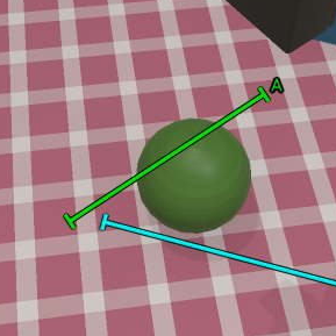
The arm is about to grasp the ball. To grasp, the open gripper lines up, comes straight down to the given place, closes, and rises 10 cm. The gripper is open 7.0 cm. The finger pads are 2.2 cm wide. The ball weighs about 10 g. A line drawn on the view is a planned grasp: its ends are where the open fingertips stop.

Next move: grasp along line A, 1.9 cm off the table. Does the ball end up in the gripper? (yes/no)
yes
